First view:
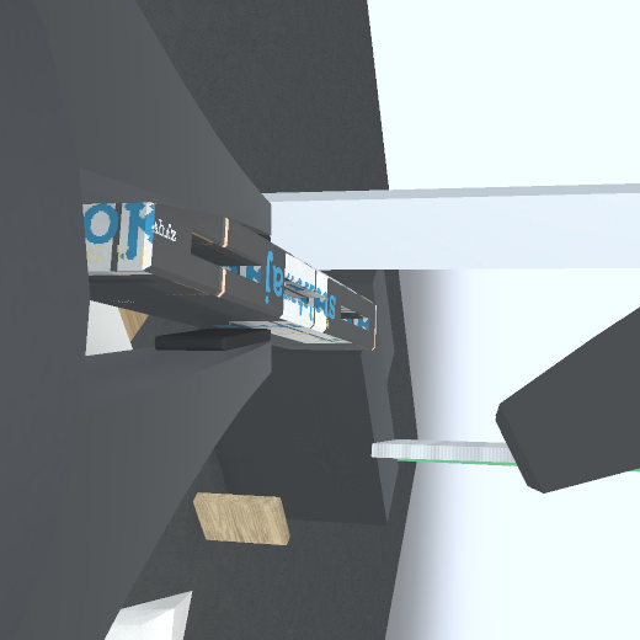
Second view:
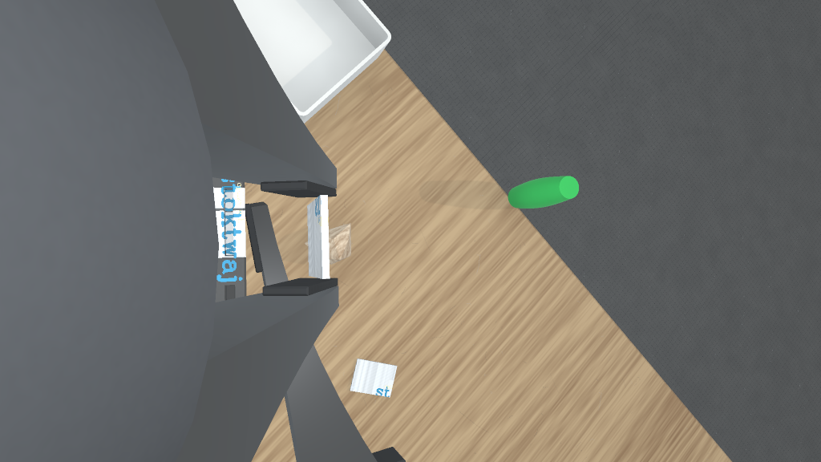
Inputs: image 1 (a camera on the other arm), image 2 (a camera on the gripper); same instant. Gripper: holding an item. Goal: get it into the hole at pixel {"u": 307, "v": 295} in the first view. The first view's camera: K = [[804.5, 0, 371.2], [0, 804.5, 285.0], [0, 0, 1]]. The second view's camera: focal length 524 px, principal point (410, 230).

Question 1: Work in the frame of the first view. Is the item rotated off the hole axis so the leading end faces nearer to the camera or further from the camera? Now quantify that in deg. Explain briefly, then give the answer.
Leading end at (385, 447)
20 mm back along its center line: (506, 451)
If it were straight, that would be at (505, 451)
The difference has a component of 0.6 px further from the camera
At about 0.76 px/mm, that's 0.6 / 0.76 = 0.8 mm
Its rear end leans asin(0.8 / 20) = 2° that way, so its leading end points nearer to the camera
Final answer: Nearer, 2°

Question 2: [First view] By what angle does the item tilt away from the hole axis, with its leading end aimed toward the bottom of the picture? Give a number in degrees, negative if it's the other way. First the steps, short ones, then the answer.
Leading end at (385, 447)
20 mm back along its center line: (506, 451)
If it were straight, that would be at (505, 451)
The difference has a component of 0.2 px toward the bottom of the picture
At about 6.27 px/mm, that's 0.2 / 6.27 = 0.0 mm
Its rear end leans asin(0.0 / 20) = 0° that way
Final answer: 0

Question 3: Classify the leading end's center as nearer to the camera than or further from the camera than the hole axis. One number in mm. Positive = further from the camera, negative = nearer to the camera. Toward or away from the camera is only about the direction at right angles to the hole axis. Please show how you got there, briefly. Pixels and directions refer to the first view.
Leading end at (385, 447), hole at (307, 295)
Gap along the axis ≈ 17.1 mm
Pushed straight in, it lands at (288, 443)
Its miss has a component of 15.9 px nearer to the camera
Scale that way ≈ 1.81 px/mm
Offset = 15.9 / 1.81 = 8.8 mm
Final answer: -8.8

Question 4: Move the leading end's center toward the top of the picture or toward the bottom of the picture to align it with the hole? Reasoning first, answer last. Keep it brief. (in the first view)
Leading end at (385, 447), hole at (307, 295)
Gap along the axis ≈ 17.1 mm
Pushed straight in, it lands at (288, 443)
Its miss has a component of 148.2 px toward the bottom of the picture
Scale that way ≈ 5.6 px/mm
Offset = 148.2 / 5.6 = 26.5 mm
Final answer: Up
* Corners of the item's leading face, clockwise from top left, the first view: (371, 443), (397, 439), (396, 451), (371, 457)
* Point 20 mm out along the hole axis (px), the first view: (413, 294)
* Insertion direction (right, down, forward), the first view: [-0.97, 0.01, 0.24]
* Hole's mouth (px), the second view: (228, 221)
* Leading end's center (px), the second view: (311, 240)
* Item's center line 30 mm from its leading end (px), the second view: (324, 237)
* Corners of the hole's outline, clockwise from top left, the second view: (223, 187), (232, 187), (233, 256), (225, 256)
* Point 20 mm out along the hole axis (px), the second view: (227, 219)
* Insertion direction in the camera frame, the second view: [-0.31, 0.01, 0.95]
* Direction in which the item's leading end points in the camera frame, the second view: [-0.31, 0.05, 0.95]
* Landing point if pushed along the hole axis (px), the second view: (305, 240)

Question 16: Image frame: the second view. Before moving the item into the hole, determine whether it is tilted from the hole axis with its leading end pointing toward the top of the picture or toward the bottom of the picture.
Down

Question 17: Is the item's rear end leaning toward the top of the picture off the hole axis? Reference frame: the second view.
Yes
